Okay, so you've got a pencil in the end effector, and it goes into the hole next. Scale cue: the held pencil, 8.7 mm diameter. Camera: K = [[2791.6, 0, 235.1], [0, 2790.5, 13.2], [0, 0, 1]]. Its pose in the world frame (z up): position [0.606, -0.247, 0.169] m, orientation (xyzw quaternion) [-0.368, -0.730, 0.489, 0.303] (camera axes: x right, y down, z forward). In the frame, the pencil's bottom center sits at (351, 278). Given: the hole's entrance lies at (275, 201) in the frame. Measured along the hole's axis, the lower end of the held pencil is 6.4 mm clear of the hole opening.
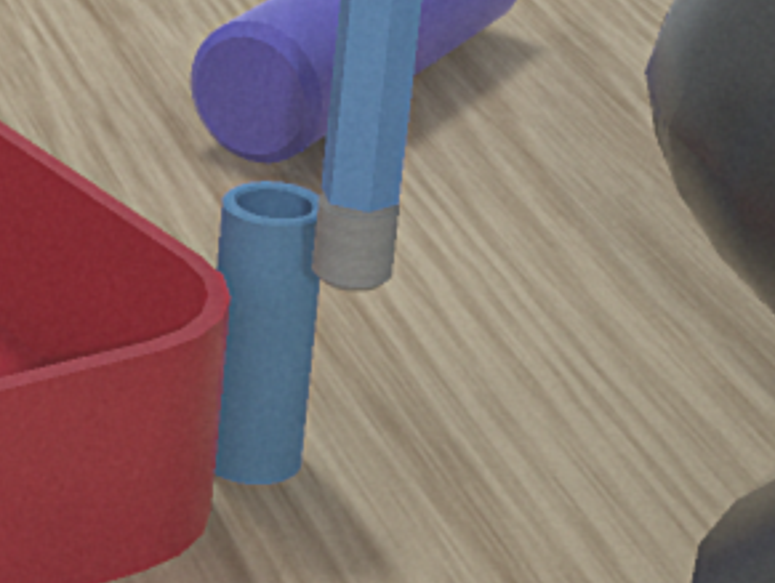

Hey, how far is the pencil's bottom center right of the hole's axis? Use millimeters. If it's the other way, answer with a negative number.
9.5
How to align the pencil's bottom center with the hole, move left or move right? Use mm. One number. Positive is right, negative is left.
-9.5
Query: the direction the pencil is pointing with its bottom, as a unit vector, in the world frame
[0.00, 0.00, -1.00]
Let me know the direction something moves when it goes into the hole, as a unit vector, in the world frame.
[0.00, 0.00, -1.00]
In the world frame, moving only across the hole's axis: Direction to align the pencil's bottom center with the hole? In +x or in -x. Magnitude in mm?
24.2 mm -x
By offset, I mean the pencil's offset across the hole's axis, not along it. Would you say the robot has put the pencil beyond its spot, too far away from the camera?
No
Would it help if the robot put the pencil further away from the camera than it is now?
Yes
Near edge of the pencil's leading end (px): (350, 291)
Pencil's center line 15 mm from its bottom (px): (364, 150)
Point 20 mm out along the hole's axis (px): (290, 46)
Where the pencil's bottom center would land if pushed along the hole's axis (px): (345, 331)
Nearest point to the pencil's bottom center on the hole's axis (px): (279, 152)
